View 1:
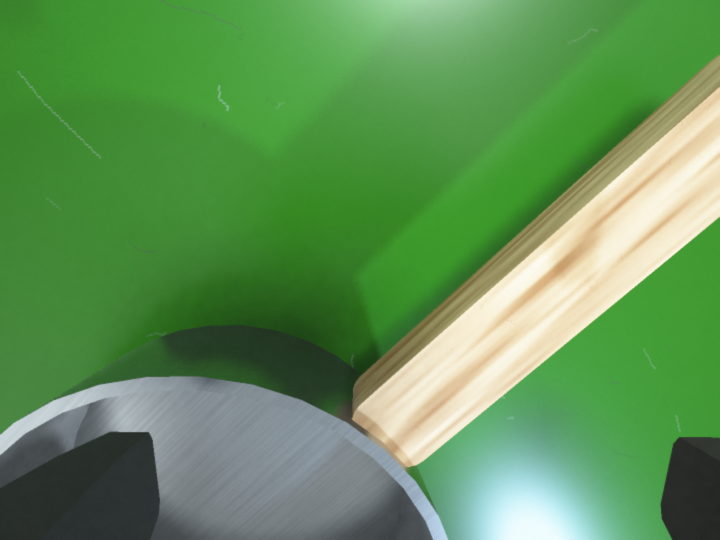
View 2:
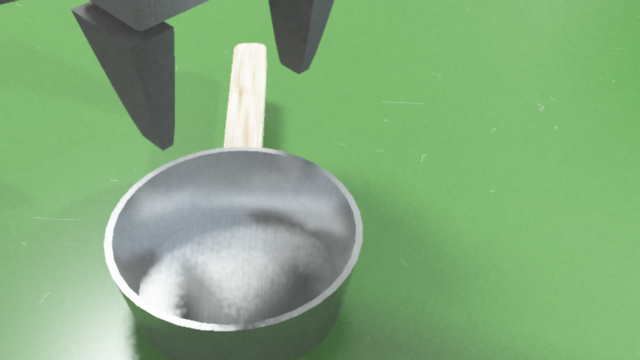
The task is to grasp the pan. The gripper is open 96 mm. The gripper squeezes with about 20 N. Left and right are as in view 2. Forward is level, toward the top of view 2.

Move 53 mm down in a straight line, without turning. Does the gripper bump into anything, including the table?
Yes.
